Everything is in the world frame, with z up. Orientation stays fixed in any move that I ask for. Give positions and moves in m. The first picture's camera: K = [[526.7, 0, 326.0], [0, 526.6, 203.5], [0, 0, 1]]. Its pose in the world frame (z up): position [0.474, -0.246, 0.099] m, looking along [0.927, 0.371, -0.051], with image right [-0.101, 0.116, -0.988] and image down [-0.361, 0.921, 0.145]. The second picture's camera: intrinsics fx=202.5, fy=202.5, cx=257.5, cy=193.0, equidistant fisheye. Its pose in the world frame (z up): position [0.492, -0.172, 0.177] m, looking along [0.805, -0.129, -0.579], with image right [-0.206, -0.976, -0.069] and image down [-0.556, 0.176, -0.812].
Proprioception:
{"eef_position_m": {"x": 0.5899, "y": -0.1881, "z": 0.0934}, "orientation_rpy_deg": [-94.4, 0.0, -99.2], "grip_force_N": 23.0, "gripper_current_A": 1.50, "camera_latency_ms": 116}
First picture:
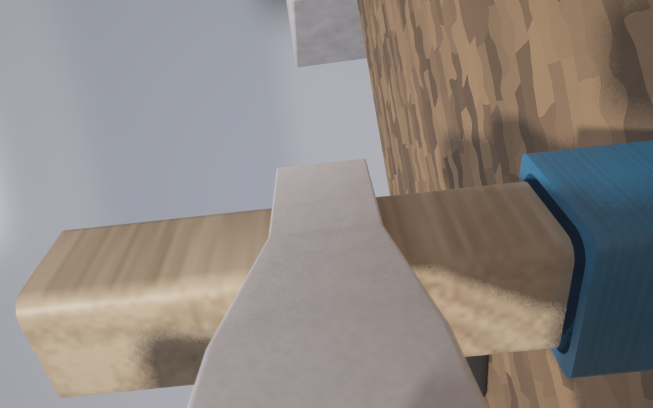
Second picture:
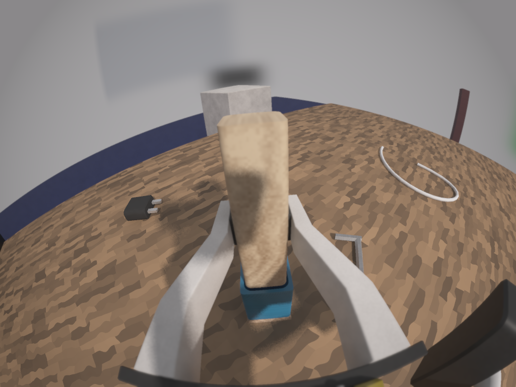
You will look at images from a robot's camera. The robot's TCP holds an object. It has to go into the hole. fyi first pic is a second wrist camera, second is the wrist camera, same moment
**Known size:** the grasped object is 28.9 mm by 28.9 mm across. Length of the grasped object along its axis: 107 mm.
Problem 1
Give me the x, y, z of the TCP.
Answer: {"x": 0.5899, "y": -0.1881, "z": 0.0934}

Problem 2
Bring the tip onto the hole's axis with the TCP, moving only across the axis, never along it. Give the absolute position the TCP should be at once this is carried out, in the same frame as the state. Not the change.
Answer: {"x": 0.5897, "y": -0.1883, "z": 0.0934}

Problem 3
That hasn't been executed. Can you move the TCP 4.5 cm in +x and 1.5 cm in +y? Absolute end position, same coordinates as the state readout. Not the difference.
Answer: {"x": 0.6349, "y": -0.1731, "z": 0.0934}
